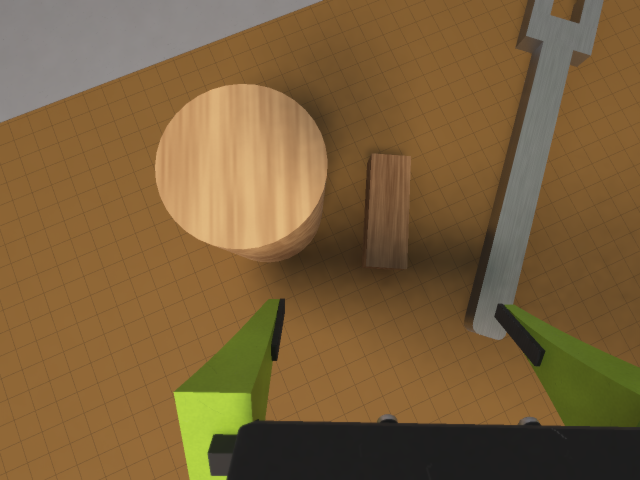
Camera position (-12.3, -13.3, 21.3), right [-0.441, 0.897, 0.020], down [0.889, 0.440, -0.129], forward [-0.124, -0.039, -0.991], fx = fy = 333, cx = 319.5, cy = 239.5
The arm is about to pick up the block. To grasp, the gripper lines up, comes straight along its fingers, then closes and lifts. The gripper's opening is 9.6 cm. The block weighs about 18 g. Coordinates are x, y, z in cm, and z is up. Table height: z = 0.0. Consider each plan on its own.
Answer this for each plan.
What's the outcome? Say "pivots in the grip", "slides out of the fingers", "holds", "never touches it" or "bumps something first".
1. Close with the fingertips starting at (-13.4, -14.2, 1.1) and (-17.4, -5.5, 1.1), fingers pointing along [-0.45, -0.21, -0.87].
holds
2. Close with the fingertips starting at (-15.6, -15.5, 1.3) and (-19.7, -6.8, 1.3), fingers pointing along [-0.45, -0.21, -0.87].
bumps something first
